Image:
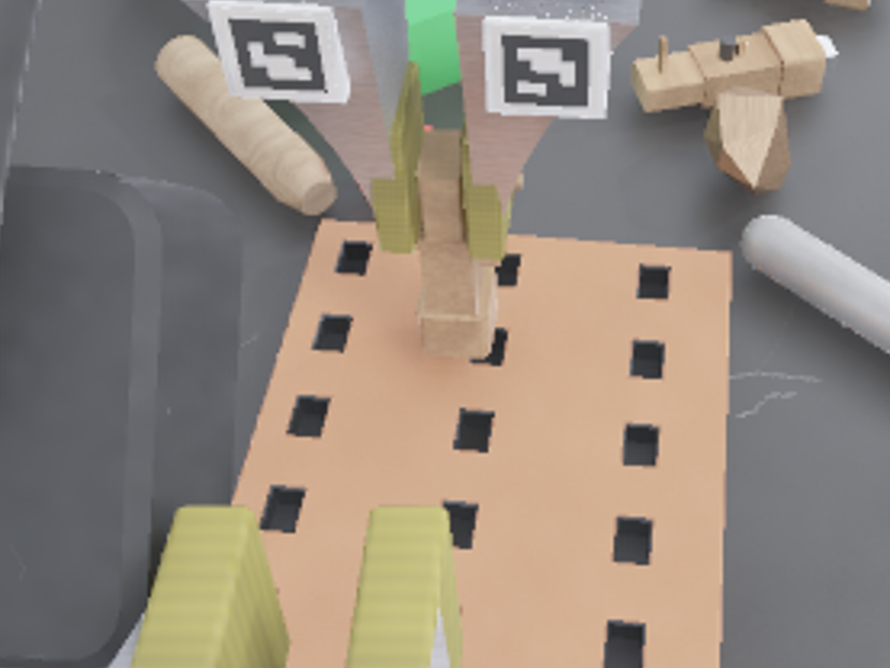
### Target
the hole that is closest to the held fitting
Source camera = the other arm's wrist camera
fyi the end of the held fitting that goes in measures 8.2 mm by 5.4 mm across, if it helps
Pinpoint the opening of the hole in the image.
(489, 345)
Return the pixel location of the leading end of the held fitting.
(462, 344)
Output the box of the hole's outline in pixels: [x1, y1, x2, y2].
[471, 327, 506, 364]
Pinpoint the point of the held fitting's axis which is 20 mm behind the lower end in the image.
(455, 275)
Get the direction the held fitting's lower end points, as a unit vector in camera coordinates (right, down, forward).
[-0.01, 0.64, 0.77]
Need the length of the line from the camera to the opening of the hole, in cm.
25.3 cm
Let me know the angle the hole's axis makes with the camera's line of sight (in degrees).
39.0
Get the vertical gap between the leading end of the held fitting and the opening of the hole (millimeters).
0.2
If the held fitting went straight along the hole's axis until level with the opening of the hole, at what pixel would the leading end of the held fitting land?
(462, 344)
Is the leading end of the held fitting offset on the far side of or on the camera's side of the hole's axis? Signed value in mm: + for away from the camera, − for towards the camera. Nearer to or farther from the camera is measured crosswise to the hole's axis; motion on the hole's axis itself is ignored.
+0.8
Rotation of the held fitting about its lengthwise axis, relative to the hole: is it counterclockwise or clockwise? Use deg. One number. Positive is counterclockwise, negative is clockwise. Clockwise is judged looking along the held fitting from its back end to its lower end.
+1.3
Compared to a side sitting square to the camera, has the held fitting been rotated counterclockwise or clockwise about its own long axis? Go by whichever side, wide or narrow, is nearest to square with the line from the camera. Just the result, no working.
Clockwise
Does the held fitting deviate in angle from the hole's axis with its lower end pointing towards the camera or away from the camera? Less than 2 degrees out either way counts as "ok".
ok
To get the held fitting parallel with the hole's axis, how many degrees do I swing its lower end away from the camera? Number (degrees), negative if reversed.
+0.2
